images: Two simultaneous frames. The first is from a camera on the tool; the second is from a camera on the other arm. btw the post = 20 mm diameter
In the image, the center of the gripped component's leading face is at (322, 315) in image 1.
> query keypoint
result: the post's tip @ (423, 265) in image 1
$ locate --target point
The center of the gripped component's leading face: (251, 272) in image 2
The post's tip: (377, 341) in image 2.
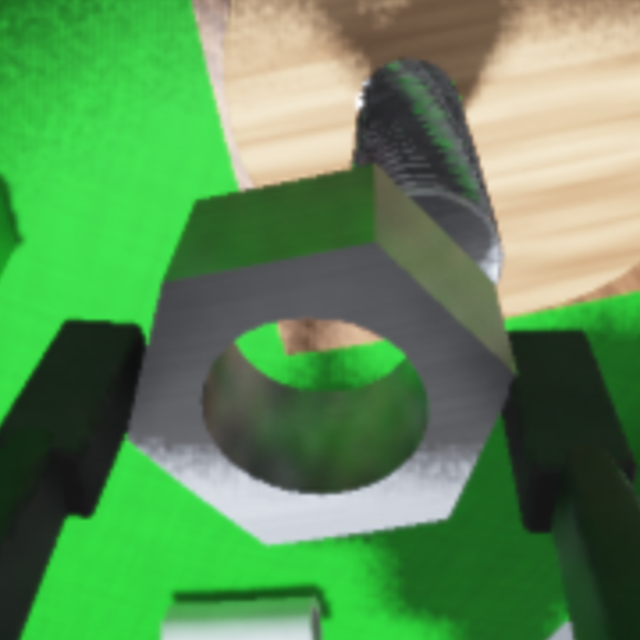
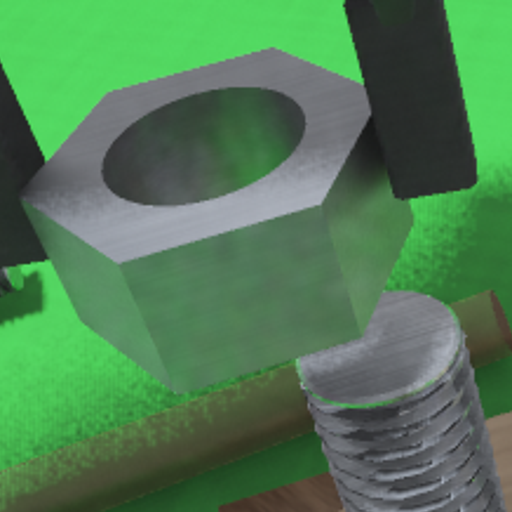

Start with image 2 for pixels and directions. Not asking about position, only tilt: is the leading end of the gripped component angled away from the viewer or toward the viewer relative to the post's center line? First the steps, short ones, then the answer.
Leading end at (251, 272)
10 mm back along its center line: (224, 198)
If it were straight, that would be at (224, 196)
The difference has a component of 2.5 px toward the viewer
At about 4.89 px/mm, that's 2.5 / 4.89 = 0.5 mm
Its tail end leans asin(0.5 / 10) = 3° that way, so its leading end points away from the viewer
=> Away
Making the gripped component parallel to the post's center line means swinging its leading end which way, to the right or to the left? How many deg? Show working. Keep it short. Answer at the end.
Leading end at (251, 272)
10 mm back along its center line: (224, 198)
If it were straight, that would be at (224, 196)
The difference has a component of 0.2 px to the right
At about 9.9 px/mm, that's 0.2 / 9.9 = 0.0 mm
Its tail end leans asin(0.0 / 10) = 0° that way
=> 0 deg
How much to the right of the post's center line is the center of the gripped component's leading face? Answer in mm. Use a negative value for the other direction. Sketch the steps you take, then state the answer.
Leading end at (251, 272), post at (377, 341)
Gap along the axis ≈ 12.3 mm
Pushed straight on, it lands at (282, 356)
Its miss has a component of 95.1 px to the left
Scale that way ≈ 8.89 px/mm
Offset = 95.1 / 8.89 = 10.7 mm
=> -10.7
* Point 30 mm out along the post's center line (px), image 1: (435, 412)
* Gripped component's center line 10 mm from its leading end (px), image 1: (318, 369)
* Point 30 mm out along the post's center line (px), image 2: (309, 114)
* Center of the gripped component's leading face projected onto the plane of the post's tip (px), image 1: (329, 264)
